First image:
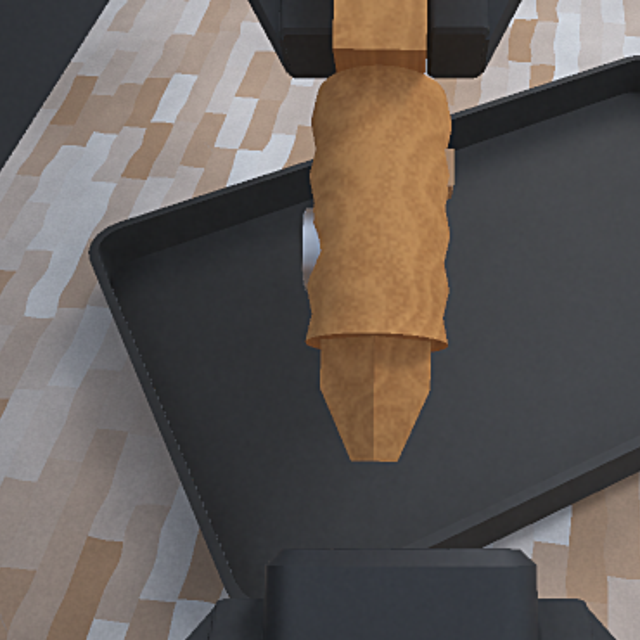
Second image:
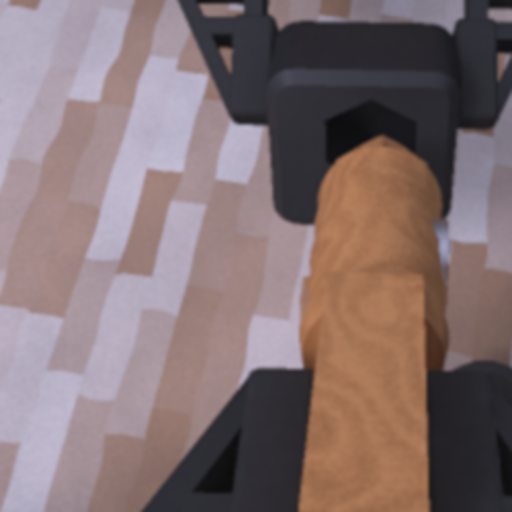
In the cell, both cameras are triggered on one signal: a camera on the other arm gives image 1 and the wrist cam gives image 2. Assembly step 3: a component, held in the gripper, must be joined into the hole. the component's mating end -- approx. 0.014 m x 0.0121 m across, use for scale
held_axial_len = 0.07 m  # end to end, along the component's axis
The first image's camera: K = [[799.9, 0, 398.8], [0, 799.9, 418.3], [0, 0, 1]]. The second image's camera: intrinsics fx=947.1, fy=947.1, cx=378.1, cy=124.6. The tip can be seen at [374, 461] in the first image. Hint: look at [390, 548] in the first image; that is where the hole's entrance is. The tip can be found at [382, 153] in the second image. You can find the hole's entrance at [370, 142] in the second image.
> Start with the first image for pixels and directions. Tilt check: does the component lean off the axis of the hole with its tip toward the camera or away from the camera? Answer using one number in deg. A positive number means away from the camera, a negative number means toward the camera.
6
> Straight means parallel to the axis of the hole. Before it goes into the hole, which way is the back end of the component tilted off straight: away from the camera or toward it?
The back end is tilted 6° toward the camera.
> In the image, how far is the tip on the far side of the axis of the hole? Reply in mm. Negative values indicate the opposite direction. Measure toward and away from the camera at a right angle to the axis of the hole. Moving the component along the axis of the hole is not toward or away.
-5.4
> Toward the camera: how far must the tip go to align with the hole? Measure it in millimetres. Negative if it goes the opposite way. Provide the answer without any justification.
-5.4
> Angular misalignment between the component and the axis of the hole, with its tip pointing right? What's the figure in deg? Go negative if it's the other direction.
-1
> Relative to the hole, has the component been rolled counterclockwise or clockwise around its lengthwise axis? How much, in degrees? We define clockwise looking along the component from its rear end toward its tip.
0°
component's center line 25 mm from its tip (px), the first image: [379, 244]
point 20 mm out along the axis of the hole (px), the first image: [390, 383]
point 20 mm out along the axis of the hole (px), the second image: [368, 228]
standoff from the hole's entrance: 9.9 mm
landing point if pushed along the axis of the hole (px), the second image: [382, 113]
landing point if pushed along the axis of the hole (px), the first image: [374, 548]
